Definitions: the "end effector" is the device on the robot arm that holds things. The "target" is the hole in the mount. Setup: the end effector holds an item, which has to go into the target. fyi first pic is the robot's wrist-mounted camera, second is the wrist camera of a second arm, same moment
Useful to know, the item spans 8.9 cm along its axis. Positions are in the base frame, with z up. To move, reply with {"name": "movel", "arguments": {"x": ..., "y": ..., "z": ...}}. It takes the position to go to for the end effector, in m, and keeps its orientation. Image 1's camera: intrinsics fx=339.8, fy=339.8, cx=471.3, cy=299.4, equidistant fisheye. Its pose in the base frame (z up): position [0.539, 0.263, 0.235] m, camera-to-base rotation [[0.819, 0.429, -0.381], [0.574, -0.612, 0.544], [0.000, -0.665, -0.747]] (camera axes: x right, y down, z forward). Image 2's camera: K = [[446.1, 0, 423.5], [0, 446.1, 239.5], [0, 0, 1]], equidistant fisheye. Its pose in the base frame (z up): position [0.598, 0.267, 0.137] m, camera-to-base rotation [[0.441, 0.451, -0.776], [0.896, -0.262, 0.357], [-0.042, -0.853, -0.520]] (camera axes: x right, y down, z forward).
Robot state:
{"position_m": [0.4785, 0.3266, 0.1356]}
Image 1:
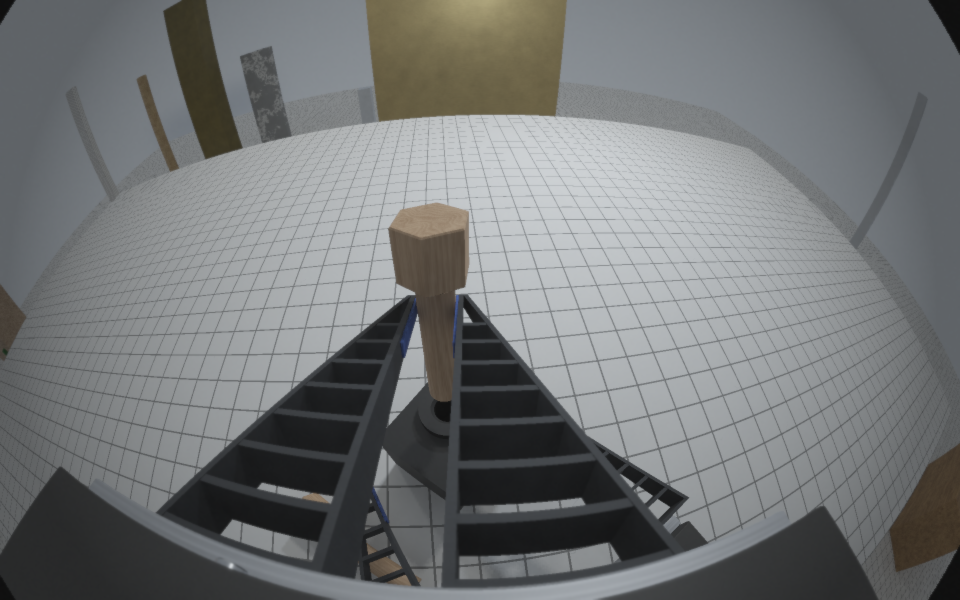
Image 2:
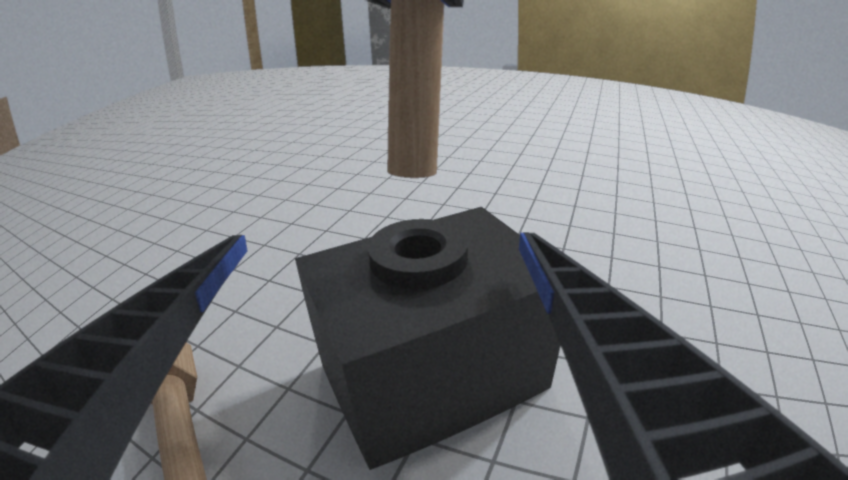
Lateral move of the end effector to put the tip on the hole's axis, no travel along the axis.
{"name": "movel", "arguments": {"x": 0.4779, "y": 0.3273, "z": 0.1356}}
